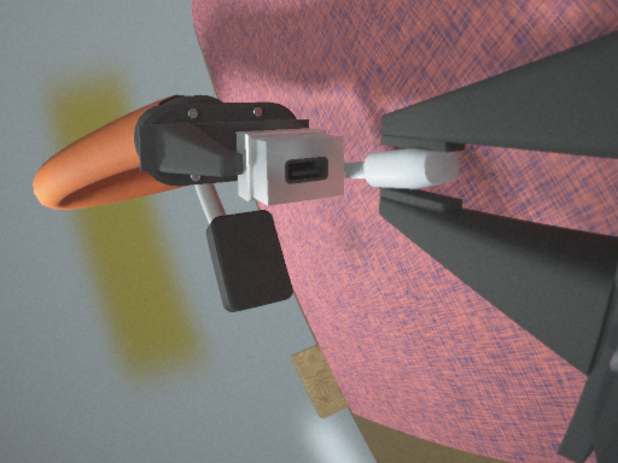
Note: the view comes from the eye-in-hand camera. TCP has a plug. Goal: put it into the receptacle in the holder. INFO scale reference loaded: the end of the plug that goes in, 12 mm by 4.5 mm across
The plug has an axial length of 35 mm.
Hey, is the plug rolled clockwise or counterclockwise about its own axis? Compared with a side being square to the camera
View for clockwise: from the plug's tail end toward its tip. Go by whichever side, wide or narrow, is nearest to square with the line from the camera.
counterclockwise
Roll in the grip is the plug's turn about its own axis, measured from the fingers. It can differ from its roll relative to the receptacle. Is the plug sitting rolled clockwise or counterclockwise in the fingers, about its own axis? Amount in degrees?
0°
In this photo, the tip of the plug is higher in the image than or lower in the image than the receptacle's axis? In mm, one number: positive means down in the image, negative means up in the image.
-4.4
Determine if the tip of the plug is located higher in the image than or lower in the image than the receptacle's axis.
higher
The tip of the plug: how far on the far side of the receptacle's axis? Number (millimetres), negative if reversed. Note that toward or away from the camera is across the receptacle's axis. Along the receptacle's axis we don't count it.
11.0
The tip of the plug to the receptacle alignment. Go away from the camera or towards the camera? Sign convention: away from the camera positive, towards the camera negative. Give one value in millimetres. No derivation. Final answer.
-11.0
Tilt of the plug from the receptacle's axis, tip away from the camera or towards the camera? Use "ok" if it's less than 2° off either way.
away
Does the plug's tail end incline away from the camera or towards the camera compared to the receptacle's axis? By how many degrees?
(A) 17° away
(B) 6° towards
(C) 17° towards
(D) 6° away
B
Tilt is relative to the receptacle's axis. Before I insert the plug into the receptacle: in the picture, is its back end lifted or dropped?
Lifted
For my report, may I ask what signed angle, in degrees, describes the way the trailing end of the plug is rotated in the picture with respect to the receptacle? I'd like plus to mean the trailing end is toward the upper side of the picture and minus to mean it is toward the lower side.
+7°
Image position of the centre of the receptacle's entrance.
[307, 170]
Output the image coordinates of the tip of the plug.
[361, 169]
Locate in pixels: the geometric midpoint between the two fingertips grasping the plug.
[389, 164]
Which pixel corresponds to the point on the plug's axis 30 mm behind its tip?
[429, 167]
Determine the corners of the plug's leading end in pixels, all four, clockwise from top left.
[343, 162], [377, 160], [378, 174], [344, 178]
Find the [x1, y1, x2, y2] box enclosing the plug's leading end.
[343, 160, 378, 178]
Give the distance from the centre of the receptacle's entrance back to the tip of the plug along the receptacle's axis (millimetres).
11.7 mm
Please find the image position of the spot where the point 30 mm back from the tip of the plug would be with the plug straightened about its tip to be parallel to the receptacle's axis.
[435, 185]
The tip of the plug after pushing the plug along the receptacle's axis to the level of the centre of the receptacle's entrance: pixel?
[340, 164]
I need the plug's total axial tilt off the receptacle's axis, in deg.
9°
